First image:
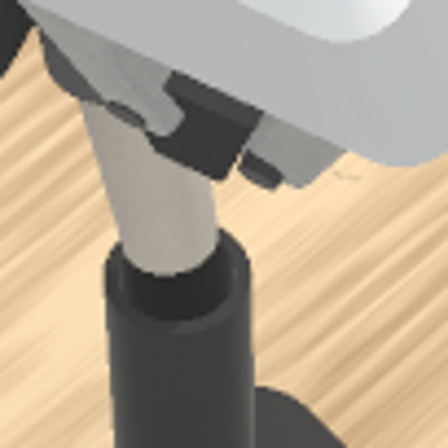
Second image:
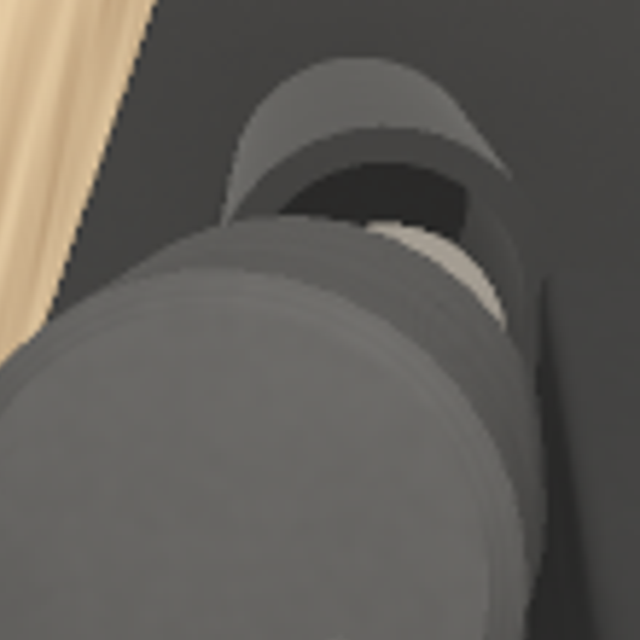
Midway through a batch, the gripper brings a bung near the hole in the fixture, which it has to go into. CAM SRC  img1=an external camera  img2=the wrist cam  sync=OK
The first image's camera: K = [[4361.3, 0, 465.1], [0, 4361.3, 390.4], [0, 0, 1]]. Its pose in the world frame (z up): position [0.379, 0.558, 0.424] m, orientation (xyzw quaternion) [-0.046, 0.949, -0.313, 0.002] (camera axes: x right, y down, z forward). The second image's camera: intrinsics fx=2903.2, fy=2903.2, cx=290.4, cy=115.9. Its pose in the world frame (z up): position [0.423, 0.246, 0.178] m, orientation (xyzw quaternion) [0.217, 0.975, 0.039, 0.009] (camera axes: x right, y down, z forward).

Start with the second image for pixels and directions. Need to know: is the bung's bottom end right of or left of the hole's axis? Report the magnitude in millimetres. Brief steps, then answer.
Tip at (387, 342), hole at (385, 301)
Gap along the axis ≈ 7.1 mm
Pushed straight in, it lands at (382, 318)
Its miss has a component of 2.8 px left
Scale that way ≈ 21.49 px/mm
Offset = 2.8 / 21.49 = 0.1 mm
So: 0.1 mm left
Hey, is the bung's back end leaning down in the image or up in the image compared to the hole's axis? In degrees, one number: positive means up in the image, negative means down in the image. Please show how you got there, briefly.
Tip at (387, 342)
30 mm back along its center line: (291, 476)
If it were straight, that would be at (416, 481)
The difference has a component of 3.3 px up in the image
At about 29.15 px/mm, that's 3.3 / 29.15 = 0.1 mm
Its back end leans asin(0.1 / 30) = 0° that way
So: 0
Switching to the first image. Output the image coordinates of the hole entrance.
(177, 274)
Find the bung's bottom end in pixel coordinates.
(170, 238)
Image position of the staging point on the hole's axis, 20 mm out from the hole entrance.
(171, 159)
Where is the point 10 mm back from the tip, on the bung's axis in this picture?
(156, 175)
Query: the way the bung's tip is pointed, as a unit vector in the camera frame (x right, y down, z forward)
[0.10, 0.65, 0.75]
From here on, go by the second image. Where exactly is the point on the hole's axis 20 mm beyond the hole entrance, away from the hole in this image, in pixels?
(401, 373)
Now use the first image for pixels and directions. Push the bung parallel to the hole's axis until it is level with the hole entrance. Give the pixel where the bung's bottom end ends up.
(172, 278)
